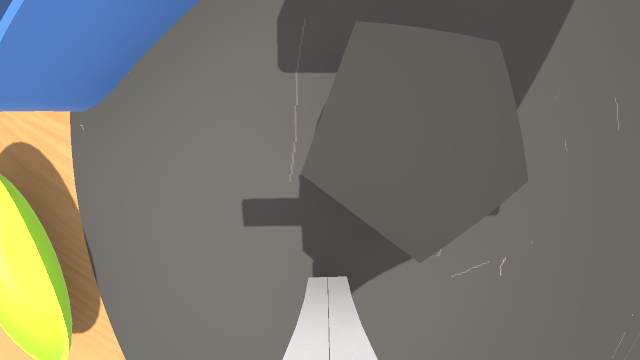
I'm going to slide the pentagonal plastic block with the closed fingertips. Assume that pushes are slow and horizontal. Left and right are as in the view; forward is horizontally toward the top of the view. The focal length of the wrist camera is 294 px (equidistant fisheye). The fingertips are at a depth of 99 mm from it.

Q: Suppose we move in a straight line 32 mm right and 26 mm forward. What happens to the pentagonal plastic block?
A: It slides, and turns counterclockwise by about 20° (seen from above).
